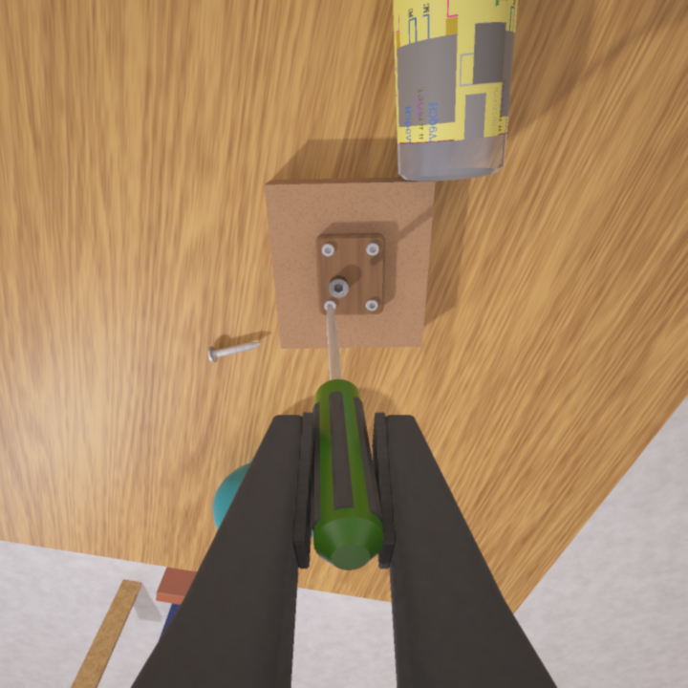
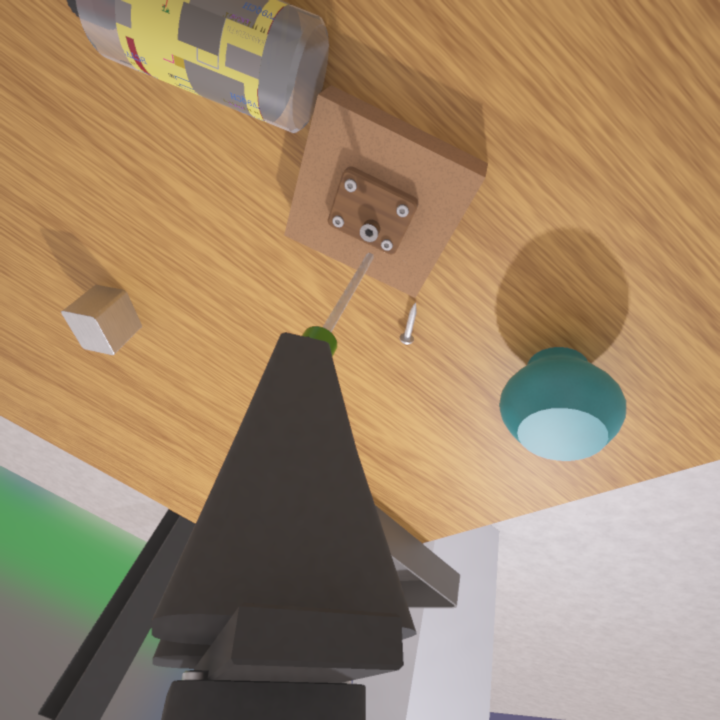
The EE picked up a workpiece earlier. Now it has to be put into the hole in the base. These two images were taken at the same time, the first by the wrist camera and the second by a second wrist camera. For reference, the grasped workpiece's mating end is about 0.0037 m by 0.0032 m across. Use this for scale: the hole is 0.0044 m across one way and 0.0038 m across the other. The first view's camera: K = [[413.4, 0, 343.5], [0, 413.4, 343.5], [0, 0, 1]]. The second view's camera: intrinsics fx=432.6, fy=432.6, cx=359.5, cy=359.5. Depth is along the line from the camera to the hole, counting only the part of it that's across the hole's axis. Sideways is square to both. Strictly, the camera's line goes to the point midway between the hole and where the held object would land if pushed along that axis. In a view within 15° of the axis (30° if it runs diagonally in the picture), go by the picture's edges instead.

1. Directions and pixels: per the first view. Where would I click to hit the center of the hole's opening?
[338, 288]

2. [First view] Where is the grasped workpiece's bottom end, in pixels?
[330, 310]

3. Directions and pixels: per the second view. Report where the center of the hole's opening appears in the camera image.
[368, 233]

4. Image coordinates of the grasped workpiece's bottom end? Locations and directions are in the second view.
[370, 255]

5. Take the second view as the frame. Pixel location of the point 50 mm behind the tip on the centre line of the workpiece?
[335, 315]

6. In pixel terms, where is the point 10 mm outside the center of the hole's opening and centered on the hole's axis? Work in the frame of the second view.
[363, 243]

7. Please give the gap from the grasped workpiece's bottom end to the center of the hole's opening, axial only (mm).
11 mm

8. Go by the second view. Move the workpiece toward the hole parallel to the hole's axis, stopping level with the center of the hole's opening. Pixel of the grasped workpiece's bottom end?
[376, 244]

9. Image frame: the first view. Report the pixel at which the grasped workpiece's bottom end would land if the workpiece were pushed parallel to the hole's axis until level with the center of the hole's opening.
[331, 299]

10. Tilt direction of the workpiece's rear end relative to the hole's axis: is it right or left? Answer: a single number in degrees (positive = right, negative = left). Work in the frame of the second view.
-2

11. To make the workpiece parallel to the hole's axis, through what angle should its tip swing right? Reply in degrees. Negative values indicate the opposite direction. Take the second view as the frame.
-2

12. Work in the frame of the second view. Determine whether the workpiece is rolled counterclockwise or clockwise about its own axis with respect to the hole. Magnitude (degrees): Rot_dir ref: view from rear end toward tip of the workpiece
Can't tell exactly from this view: probably between 14° clockwise and 15° counterclockwise. I'd look again from closer, or from another side.

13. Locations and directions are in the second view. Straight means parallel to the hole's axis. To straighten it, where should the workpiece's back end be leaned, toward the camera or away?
It should be leaned away from the camera.

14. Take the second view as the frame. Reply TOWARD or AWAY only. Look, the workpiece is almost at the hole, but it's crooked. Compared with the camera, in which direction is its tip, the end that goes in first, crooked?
AWAY

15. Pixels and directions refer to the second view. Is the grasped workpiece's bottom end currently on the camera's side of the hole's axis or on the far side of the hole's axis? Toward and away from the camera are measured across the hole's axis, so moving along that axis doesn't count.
Far side
